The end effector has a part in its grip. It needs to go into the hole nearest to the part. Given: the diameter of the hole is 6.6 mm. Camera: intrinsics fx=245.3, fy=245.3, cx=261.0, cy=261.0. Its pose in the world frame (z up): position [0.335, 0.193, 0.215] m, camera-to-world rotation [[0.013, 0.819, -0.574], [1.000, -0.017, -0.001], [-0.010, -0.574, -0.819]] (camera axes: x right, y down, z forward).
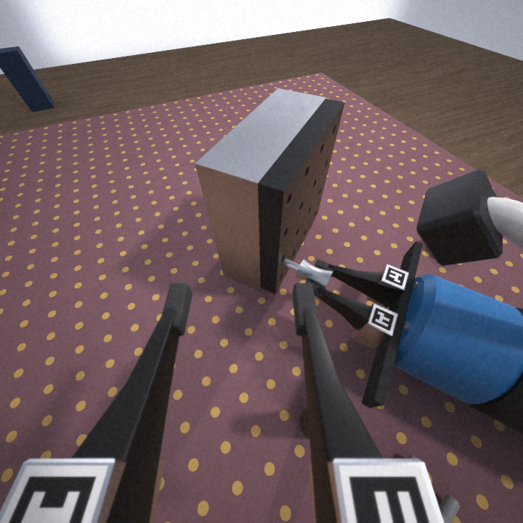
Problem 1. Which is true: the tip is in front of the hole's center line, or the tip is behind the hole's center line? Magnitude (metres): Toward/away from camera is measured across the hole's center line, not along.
Can't tell exactly from this view: somewhere between 0.0110 m in front and 0.0070 m behind. A closer look or another angle would help.
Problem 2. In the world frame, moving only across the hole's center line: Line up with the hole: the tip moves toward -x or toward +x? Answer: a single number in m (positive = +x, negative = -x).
0.0000
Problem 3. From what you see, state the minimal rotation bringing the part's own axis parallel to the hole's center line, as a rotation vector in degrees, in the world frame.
[2, -1, 2]
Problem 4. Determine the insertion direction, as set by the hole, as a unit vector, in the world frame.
[-0.46, -0.89, 0.00]
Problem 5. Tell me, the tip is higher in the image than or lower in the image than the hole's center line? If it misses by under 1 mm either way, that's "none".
lower
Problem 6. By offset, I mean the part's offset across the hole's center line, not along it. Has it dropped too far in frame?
Yes
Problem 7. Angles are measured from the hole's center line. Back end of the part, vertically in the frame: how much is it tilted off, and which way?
2°, down
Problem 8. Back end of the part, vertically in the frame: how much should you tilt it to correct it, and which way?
2°, up
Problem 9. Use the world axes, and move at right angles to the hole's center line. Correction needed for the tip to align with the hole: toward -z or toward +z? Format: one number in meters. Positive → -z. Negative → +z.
-0.0047
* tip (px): (284, 261)
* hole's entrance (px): (283, 257)
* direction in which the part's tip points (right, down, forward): [-0.88, -0.40, 0.25]
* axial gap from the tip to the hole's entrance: 0.0019 m
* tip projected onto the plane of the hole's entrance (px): (282, 261)
